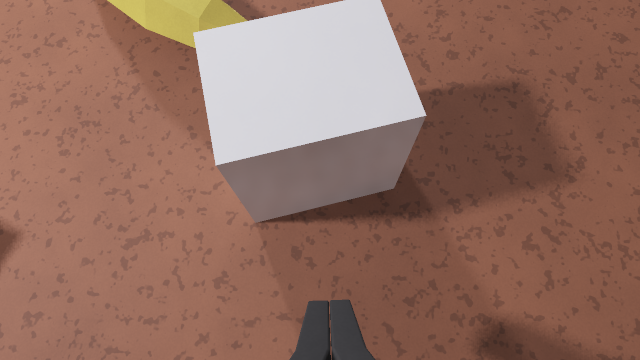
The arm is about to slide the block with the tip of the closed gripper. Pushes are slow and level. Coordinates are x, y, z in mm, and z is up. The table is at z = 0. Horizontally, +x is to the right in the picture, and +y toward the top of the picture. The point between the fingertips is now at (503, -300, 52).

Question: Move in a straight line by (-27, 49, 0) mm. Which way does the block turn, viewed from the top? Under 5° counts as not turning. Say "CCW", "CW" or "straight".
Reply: CW
